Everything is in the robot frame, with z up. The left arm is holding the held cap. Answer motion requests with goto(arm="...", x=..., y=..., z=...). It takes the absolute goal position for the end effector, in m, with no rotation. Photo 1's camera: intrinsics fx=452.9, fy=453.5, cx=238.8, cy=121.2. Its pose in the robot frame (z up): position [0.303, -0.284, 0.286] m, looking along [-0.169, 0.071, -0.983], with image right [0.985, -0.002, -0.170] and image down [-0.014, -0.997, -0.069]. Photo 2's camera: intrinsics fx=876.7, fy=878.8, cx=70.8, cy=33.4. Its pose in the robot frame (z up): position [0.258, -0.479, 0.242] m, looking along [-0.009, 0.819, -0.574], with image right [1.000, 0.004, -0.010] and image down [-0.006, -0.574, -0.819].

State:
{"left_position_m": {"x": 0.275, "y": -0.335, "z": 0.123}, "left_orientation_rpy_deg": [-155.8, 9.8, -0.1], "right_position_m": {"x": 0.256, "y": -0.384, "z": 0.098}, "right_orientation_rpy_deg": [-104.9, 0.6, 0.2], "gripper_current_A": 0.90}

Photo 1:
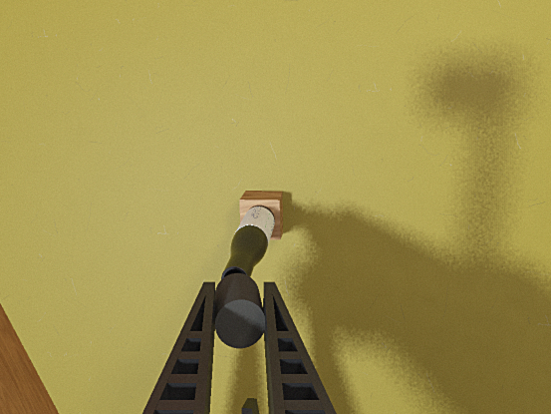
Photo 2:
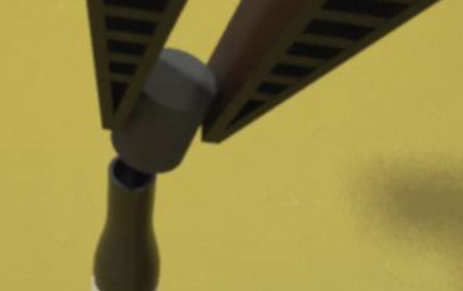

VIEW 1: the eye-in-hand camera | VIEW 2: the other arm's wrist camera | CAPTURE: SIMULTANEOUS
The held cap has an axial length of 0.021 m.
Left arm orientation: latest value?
[-155.8, 9.8, -0.1]

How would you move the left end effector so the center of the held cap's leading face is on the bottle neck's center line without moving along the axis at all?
goto(arm="left", x=0.272, y=-0.334, z=0.123)

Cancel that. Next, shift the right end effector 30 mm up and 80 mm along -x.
goto(arm="right", x=0.176, y=-0.384, z=0.128)
